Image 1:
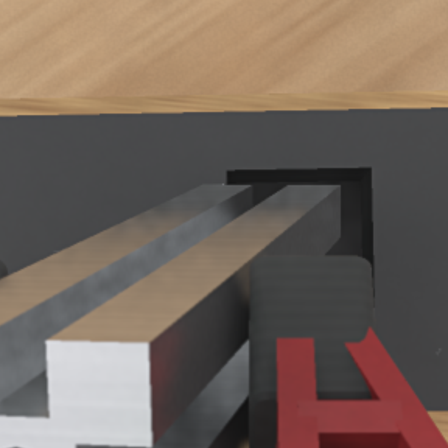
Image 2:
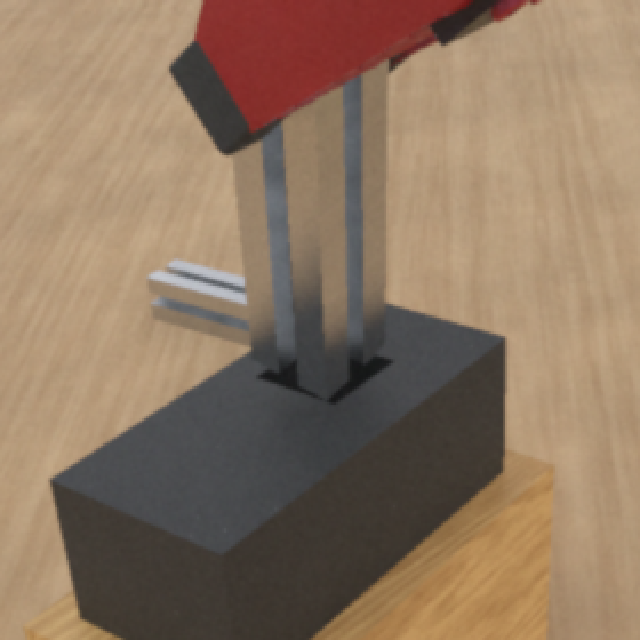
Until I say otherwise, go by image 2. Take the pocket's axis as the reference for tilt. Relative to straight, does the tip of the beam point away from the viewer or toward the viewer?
away

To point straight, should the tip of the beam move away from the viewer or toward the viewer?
toward

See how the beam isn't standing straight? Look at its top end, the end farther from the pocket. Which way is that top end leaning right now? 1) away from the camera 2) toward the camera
2

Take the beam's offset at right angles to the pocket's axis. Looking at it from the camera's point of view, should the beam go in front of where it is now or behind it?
behind

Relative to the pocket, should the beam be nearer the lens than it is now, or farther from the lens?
Farther

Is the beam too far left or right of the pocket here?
left
